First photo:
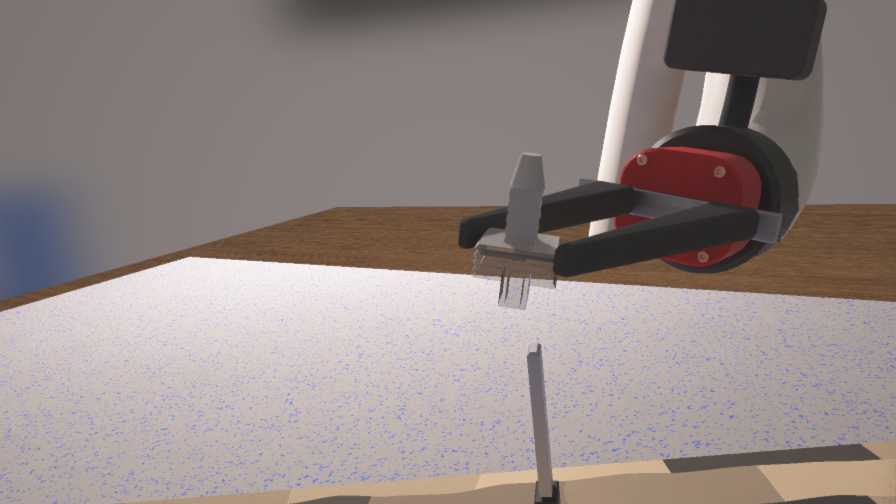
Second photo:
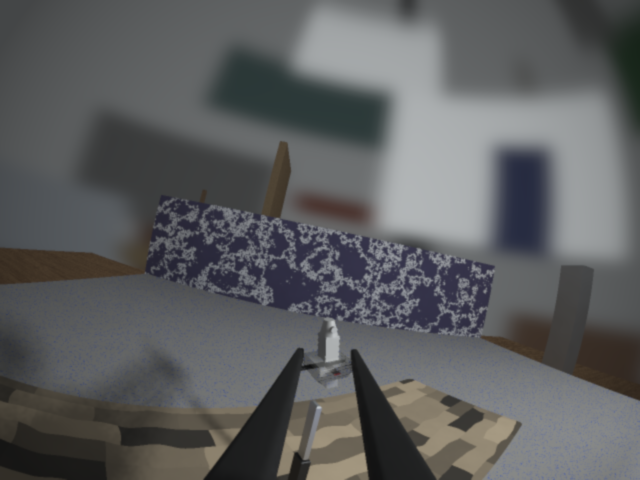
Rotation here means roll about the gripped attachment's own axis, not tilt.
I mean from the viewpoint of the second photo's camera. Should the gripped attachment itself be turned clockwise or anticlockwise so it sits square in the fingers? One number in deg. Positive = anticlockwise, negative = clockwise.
-27.9

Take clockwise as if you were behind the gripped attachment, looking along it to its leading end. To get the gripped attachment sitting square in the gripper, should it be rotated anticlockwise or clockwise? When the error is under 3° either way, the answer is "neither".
Clockwise

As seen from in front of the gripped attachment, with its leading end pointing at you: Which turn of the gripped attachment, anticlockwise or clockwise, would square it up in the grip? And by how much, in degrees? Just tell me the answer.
Anticlockwise, 27.9°
